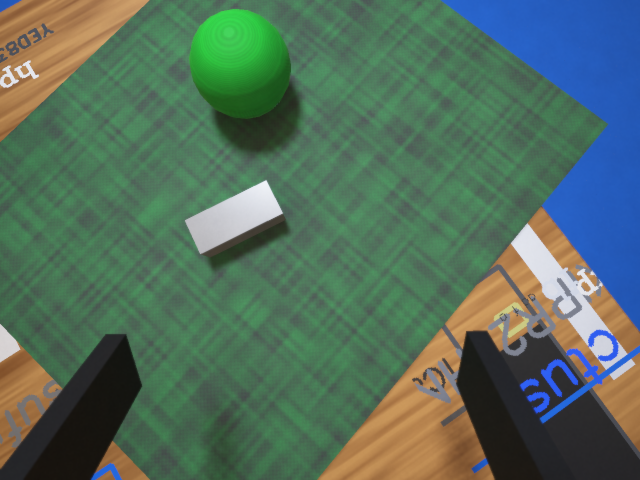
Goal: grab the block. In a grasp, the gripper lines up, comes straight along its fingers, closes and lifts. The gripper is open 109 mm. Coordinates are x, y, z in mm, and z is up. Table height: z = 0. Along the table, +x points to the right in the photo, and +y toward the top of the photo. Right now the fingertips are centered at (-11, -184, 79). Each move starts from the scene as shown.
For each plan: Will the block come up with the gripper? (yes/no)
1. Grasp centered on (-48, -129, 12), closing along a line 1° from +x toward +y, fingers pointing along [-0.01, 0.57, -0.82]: no
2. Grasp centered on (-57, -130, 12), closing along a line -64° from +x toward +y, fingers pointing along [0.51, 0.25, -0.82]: yes
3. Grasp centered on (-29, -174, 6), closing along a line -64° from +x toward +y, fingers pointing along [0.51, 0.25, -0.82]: no
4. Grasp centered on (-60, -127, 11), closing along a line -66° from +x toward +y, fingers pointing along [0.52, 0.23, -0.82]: yes
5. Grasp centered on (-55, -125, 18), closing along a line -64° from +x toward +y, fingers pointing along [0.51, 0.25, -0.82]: yes
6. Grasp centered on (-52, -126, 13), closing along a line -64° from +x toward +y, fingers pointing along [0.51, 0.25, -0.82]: yes
